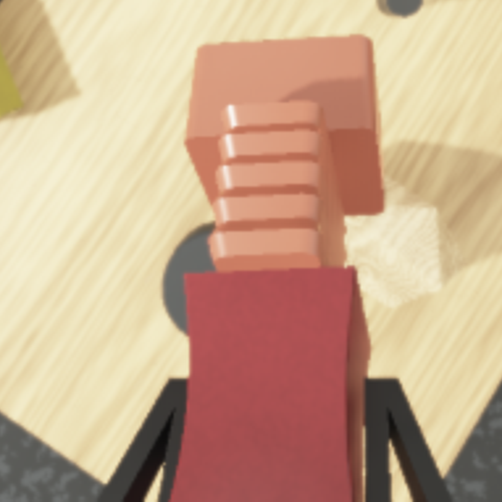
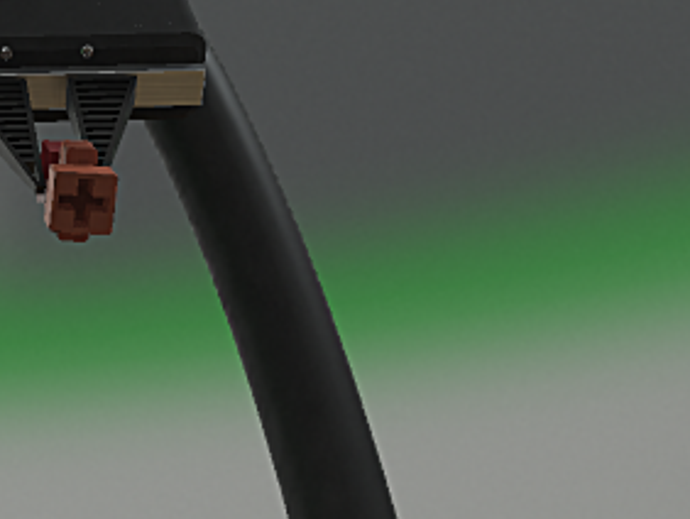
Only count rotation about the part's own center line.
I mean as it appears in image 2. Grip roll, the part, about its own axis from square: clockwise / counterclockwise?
Clockwise
